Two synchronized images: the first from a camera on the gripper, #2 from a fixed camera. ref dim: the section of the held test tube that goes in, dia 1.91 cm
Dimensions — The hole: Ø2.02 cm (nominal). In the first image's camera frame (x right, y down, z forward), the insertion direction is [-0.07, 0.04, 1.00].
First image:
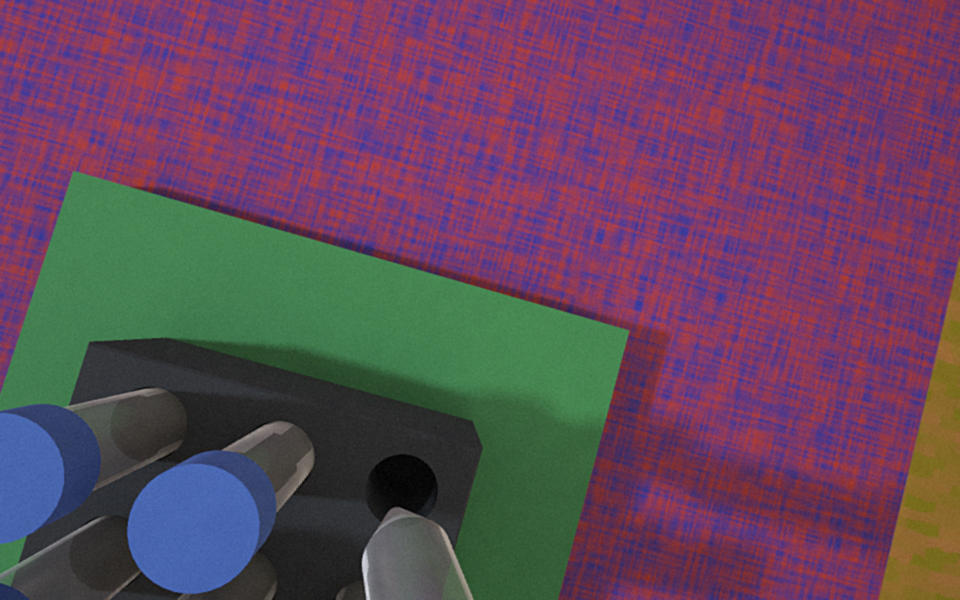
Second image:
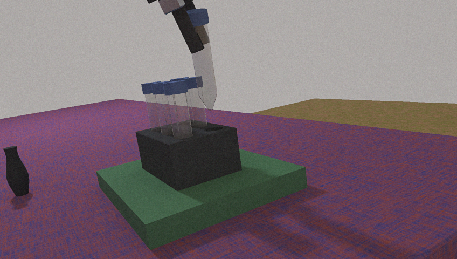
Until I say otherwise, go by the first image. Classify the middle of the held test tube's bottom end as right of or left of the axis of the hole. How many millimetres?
left, 0.1 mm
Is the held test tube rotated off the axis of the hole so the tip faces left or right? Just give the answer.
left
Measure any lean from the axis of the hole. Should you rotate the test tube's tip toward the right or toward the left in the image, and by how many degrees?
Toward the right, 14°
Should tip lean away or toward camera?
away
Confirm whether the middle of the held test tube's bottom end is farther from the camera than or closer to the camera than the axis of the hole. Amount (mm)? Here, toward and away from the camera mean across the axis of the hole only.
farther, 0.3 mm
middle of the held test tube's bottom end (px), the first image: (396, 516)
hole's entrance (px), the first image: (401, 490)
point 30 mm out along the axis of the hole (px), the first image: (394, 528)
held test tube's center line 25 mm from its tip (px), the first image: (413, 580)
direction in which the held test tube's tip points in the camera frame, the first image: [-0.28, -0.17, 0.95]
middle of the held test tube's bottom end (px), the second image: (210, 109)
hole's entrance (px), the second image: (213, 129)
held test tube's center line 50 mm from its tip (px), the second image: (203, 63)
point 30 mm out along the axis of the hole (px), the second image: (209, 101)
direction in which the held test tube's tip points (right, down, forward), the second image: [0.12, 0.87, 0.47]
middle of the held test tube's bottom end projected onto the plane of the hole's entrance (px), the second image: (213, 129)
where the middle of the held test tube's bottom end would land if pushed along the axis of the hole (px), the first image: (401, 491)
